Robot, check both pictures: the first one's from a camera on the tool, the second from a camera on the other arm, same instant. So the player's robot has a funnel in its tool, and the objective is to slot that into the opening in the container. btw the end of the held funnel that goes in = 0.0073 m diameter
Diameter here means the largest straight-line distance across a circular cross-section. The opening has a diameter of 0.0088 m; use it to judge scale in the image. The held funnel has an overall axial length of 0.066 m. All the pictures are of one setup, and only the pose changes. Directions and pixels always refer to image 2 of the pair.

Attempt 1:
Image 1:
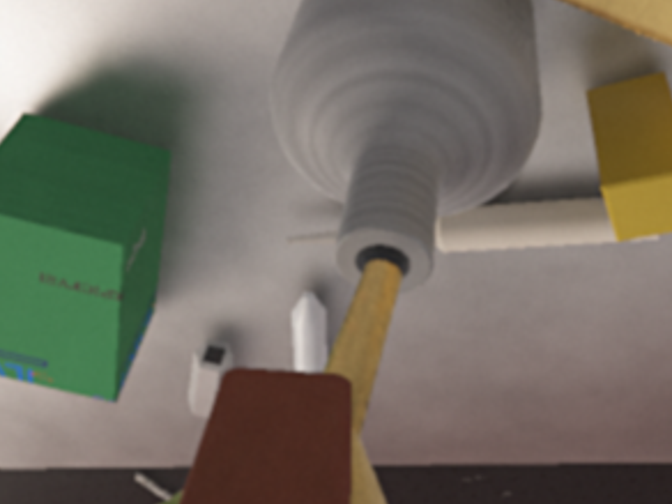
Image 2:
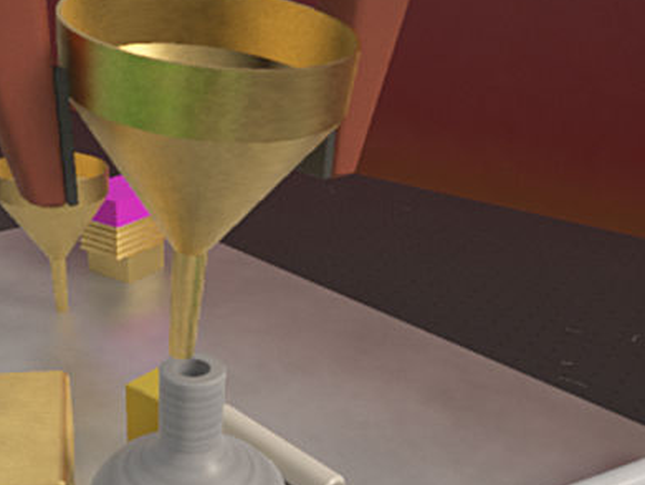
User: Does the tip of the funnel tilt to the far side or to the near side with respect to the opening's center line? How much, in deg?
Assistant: far side, 7 degrees
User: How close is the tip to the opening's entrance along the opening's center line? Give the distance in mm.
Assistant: 4.4 mm

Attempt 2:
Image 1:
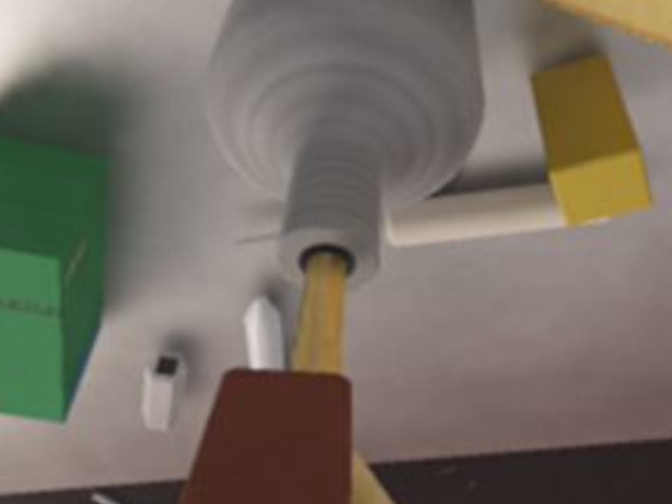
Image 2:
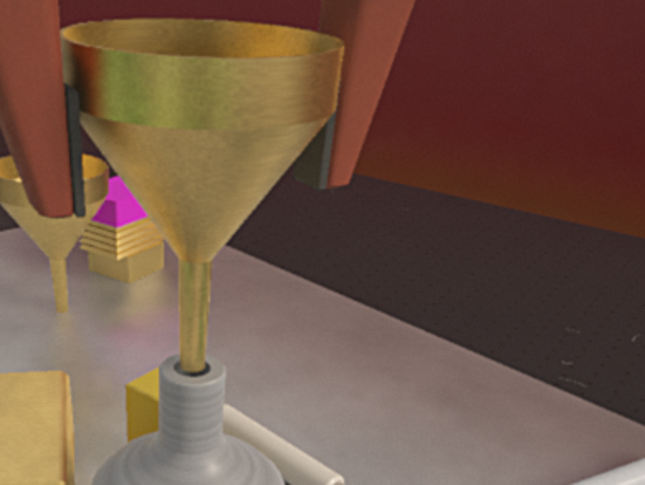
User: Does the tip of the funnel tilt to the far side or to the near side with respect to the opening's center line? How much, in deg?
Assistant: 0 degrees
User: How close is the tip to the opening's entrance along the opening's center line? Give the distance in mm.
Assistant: 0.6 mm

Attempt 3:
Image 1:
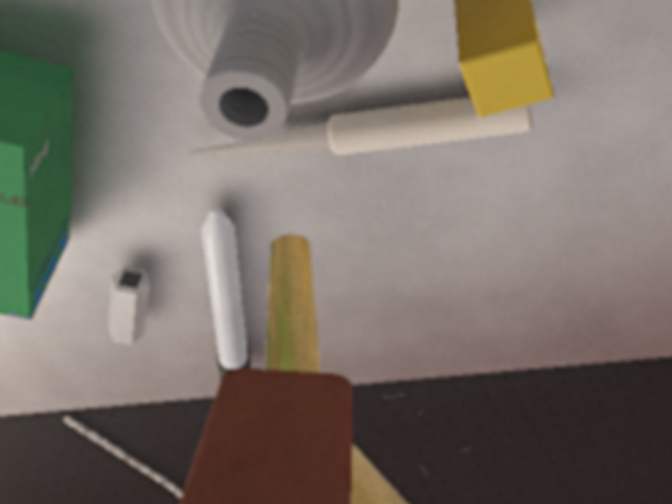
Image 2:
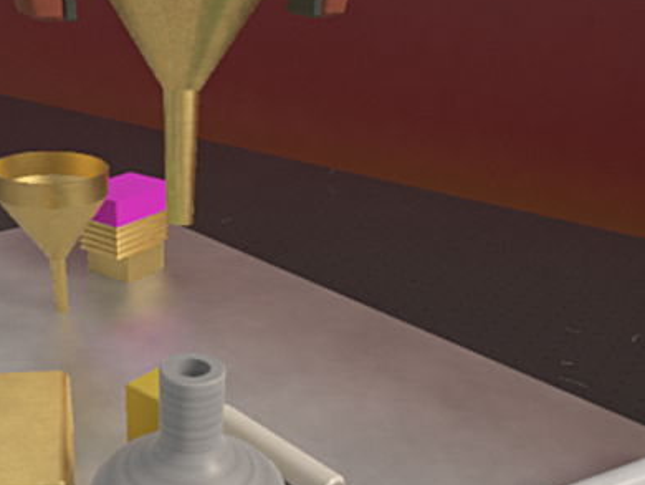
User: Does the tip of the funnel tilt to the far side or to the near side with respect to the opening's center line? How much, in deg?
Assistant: near side, 9 degrees
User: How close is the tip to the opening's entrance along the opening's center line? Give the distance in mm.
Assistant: 29.7 mm

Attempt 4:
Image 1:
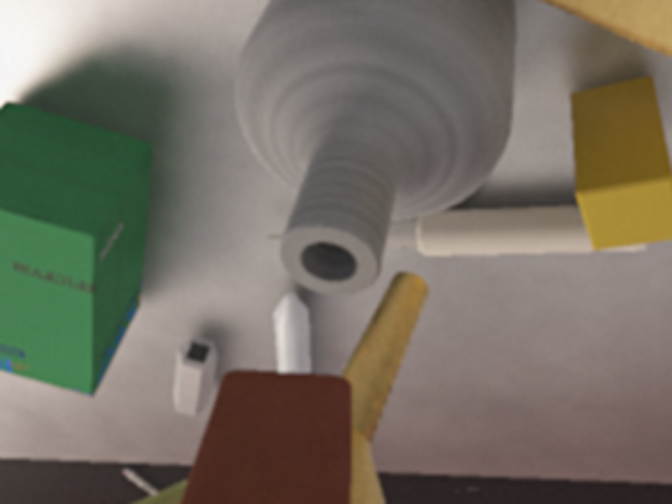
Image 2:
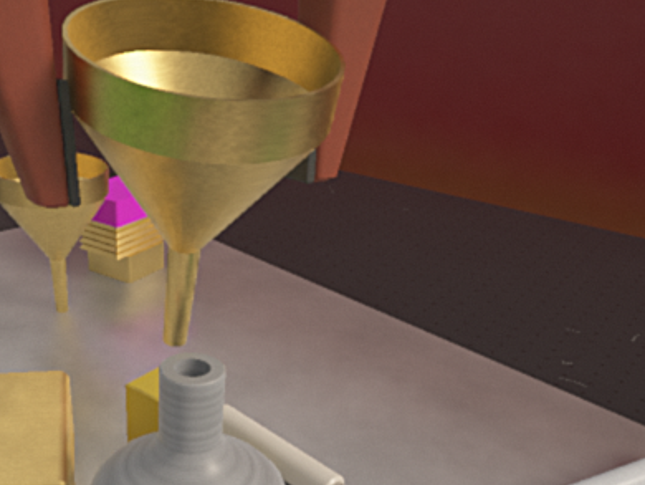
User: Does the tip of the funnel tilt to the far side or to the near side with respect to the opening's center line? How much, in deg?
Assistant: far side, 11 degrees
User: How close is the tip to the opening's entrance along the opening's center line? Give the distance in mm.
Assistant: 1.1 mm
